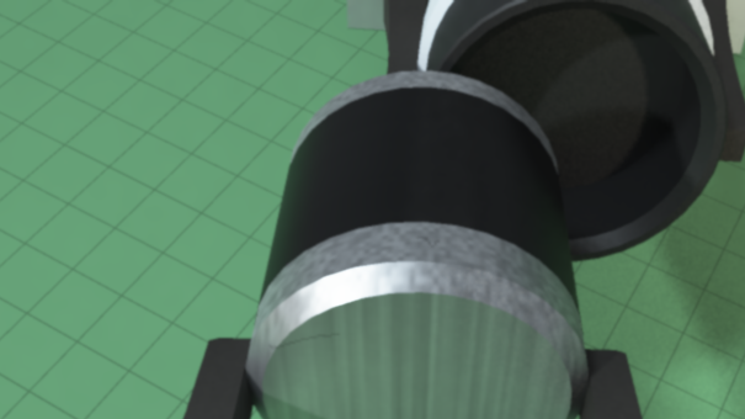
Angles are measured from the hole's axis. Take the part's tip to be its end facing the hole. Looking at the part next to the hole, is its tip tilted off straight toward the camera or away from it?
Its tip is tilted off toward the camera.
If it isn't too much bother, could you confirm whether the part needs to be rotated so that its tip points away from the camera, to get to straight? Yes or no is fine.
Yes
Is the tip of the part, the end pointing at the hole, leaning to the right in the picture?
No
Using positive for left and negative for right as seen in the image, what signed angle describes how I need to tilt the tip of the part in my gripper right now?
-2°
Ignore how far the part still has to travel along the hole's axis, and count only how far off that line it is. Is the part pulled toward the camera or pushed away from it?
pulled
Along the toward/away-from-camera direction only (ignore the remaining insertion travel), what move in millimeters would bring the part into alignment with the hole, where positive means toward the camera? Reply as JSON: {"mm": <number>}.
{"mm": -1.3}
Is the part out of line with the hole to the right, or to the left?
left
